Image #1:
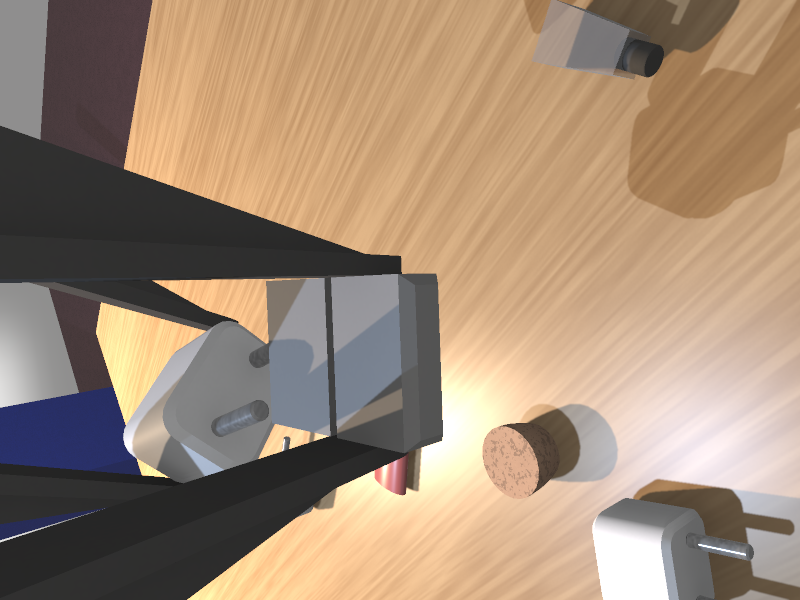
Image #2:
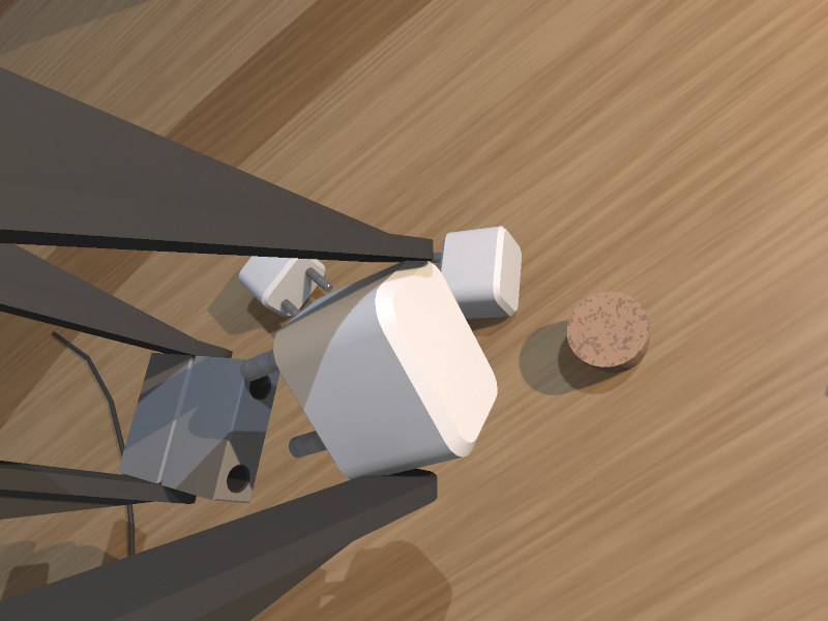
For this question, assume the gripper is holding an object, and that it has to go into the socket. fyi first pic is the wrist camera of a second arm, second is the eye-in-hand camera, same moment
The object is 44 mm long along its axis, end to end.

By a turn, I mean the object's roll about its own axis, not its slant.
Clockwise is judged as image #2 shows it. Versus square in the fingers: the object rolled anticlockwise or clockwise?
anticlockwise

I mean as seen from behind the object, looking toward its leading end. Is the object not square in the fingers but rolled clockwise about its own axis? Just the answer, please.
no
